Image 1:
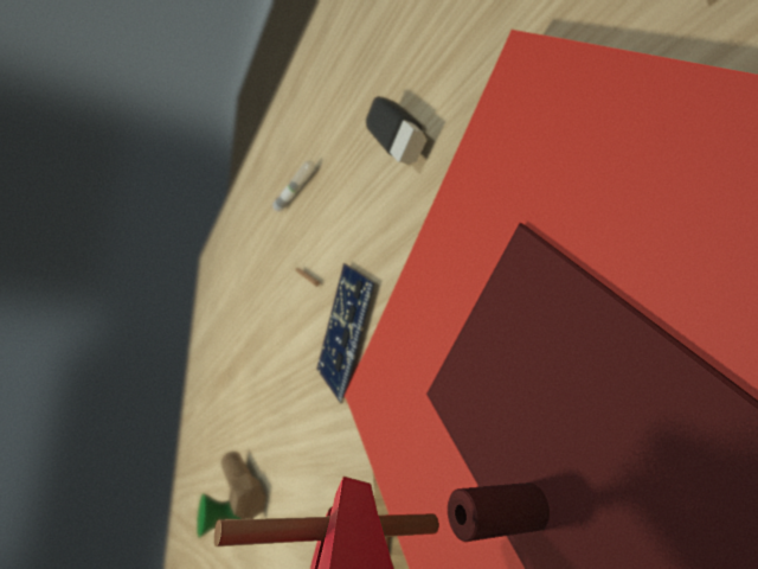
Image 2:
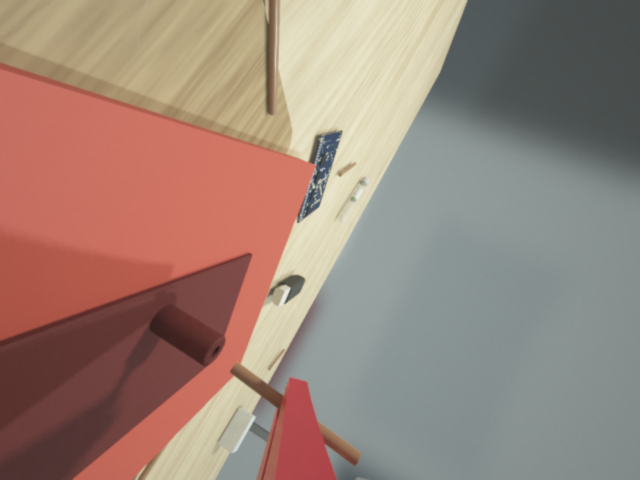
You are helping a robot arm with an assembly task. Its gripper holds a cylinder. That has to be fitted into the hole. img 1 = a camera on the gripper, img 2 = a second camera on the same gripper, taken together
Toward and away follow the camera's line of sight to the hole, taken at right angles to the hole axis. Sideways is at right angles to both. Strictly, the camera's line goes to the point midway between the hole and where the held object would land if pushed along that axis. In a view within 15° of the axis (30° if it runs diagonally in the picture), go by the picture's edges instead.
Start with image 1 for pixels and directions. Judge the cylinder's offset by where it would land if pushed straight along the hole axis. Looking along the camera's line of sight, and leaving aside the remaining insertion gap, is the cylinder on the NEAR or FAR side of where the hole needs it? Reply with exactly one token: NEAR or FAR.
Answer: NEAR

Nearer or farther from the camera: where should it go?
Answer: farther

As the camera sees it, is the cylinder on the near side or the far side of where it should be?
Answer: the near side

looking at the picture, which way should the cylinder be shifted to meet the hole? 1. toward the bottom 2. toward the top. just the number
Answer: 2

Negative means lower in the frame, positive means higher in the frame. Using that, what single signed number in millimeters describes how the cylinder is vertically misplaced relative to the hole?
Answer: -1.1 mm

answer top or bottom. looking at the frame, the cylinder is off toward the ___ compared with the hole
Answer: bottom

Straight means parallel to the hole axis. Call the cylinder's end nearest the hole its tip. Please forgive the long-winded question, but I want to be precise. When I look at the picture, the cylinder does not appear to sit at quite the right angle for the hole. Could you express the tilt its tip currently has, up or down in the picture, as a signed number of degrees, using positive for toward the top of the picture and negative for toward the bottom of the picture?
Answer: -3.2°

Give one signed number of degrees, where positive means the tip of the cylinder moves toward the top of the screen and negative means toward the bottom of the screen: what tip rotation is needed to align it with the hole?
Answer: 3.2

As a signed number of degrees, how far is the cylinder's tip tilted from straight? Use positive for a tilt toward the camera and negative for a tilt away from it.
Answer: -4.5°
